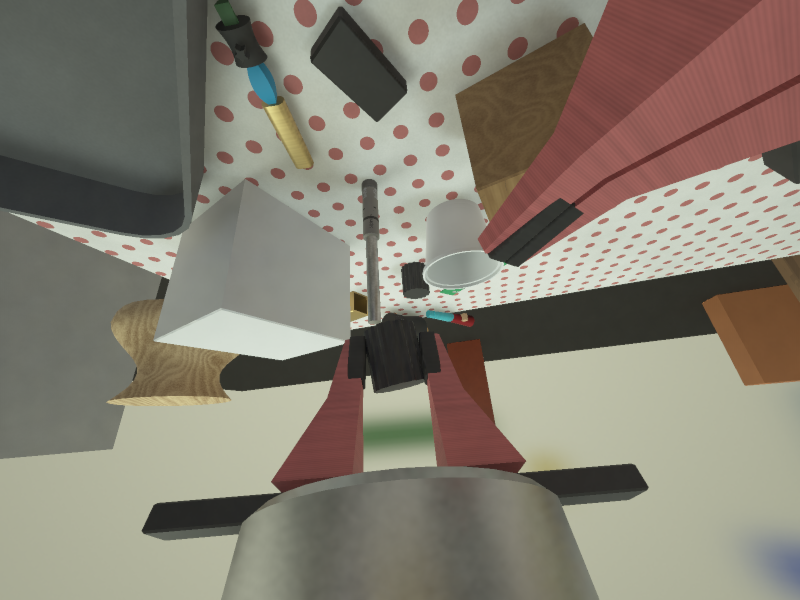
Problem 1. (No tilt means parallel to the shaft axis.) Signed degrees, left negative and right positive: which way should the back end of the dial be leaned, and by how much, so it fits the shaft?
-9°
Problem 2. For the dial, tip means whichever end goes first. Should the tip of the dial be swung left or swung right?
It should be swung right.
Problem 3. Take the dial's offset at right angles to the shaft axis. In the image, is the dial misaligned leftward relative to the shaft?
No
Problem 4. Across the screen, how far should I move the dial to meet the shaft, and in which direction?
5.6 mm to the left
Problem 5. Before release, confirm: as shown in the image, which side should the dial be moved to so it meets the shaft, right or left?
Left
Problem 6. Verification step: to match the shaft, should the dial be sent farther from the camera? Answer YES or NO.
YES
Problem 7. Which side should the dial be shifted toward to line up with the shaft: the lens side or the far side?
the far side
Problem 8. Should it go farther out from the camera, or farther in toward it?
Farther out from the camera, 1.9 mm.
